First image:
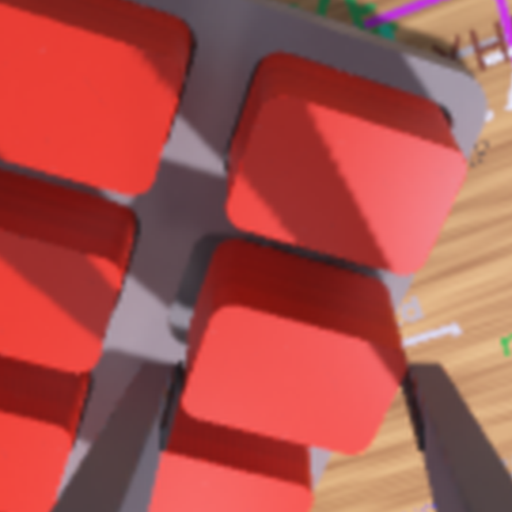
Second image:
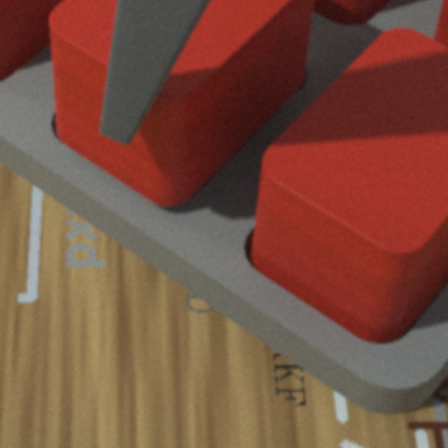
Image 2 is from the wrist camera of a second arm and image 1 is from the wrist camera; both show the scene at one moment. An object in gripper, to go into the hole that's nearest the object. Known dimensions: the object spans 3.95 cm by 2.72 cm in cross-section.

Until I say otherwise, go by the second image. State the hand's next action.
Move the object 3.8 mm further from the camera. Then push it straight in.
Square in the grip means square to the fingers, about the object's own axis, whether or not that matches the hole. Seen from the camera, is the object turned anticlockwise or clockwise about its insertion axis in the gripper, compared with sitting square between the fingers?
Clockwise
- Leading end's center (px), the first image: (289, 311)
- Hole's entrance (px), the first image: (272, 309)
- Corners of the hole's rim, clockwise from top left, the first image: (199, 225), (385, 279), (338, 385), (161, 338)
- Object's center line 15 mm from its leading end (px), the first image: (291, 350)
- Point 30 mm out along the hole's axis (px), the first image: (274, 392)
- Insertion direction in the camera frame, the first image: [-0.03, -0.47, 0.88]
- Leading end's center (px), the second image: (182, 103)
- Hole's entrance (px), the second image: (181, 97)
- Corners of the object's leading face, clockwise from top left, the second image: (45, 132), (190, 4), (313, 74), (172, 216)
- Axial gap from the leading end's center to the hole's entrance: 2.8 mm
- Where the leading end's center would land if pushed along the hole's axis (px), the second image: (181, 114)
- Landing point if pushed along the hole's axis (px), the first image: (288, 304)
